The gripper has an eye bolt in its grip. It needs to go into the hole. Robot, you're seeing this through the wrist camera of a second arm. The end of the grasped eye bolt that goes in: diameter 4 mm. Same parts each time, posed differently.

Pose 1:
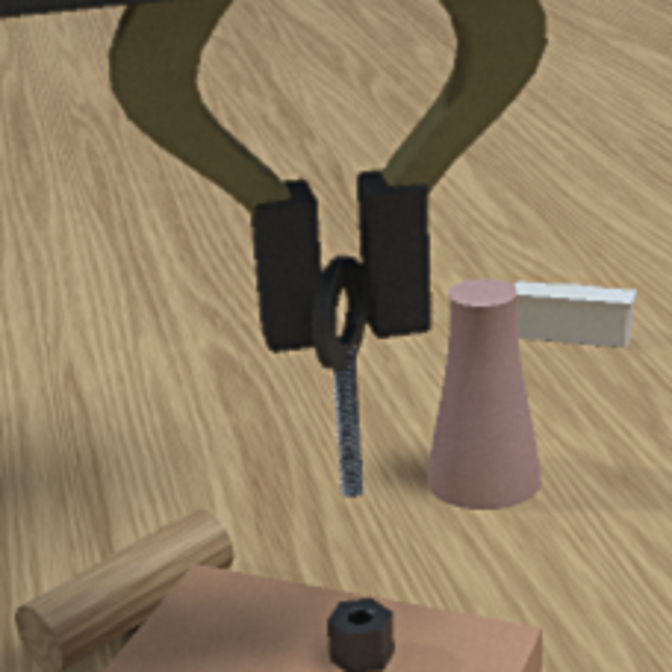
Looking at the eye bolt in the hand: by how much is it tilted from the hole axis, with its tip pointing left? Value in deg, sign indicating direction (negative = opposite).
0

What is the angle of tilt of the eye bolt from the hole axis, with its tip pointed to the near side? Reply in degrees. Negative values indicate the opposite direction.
0
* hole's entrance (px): (359, 615)

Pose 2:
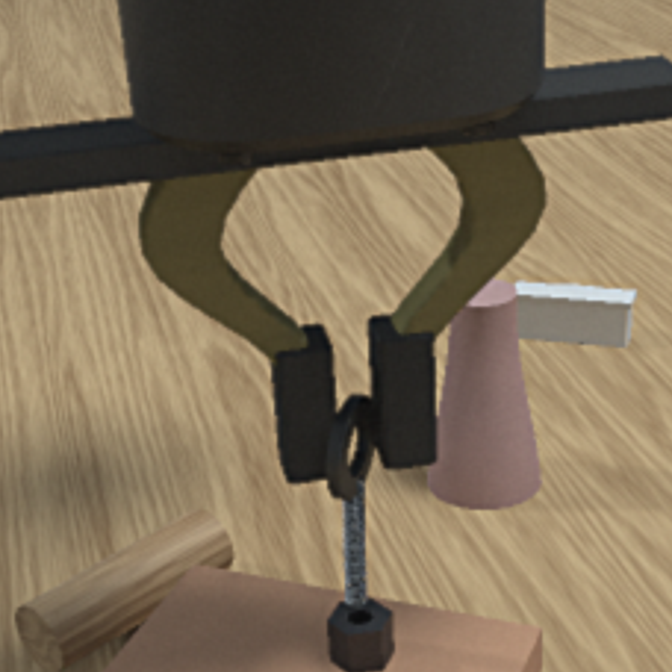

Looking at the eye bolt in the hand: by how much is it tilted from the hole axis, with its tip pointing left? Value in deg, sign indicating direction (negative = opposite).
2

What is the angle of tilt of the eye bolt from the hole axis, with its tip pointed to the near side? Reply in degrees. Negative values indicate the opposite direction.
-4
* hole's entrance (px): (359, 615)

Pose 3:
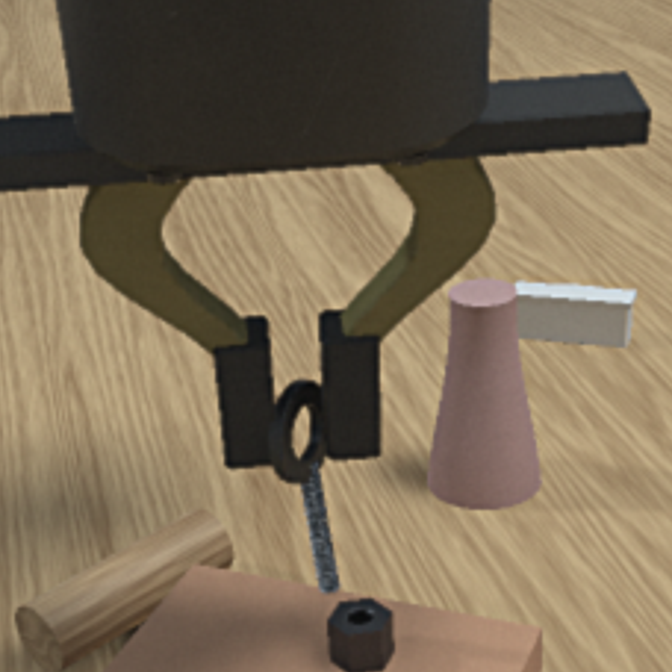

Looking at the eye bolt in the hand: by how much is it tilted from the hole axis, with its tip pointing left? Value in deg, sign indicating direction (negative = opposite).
-5

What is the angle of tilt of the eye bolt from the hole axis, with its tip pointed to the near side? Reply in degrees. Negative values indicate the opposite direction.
0
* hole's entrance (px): (359, 615)

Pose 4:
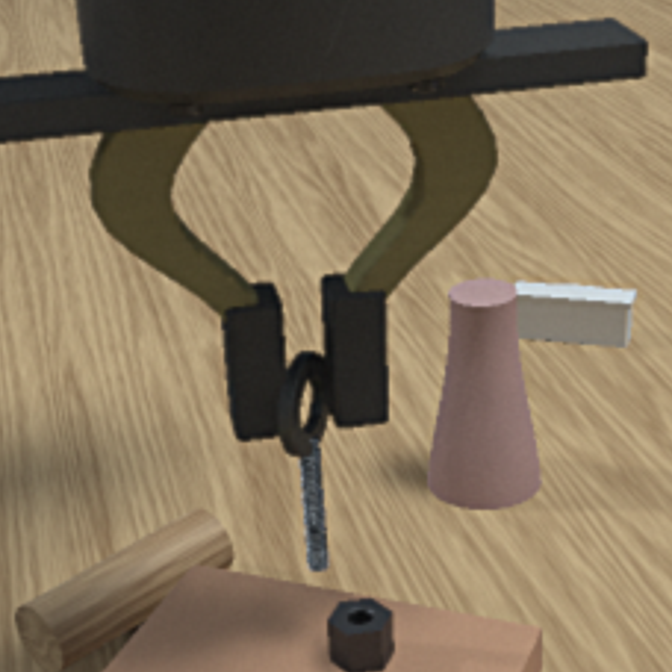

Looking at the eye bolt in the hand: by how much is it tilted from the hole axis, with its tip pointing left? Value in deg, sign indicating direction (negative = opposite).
0

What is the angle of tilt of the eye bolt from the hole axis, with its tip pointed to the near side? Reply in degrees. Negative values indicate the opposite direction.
0
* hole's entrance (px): (359, 615)

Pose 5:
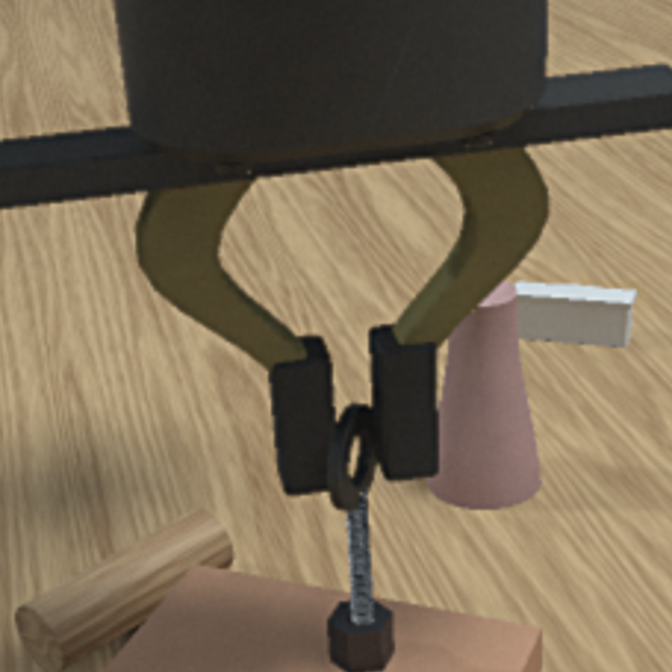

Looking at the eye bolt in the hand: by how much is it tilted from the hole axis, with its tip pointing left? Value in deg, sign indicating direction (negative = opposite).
0

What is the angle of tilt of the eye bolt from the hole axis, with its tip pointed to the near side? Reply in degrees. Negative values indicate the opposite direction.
0
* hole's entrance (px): (359, 615)
